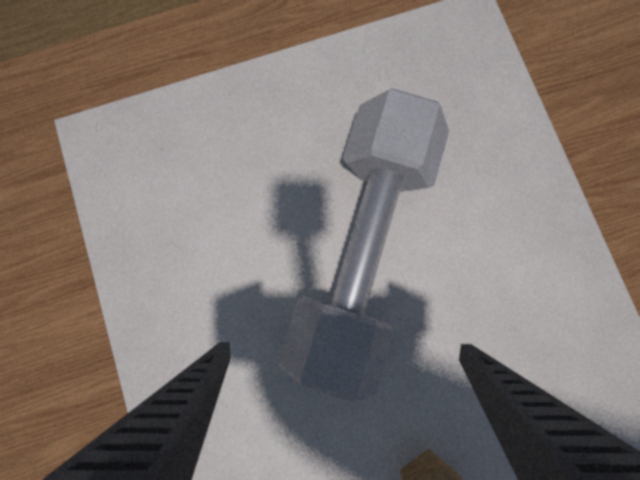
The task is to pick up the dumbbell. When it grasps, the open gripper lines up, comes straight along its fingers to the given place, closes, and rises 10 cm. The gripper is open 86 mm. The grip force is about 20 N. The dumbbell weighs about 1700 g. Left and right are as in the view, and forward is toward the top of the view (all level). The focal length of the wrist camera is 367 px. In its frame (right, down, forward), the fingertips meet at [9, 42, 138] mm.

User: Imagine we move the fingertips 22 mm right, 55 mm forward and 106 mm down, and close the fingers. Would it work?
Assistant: No.
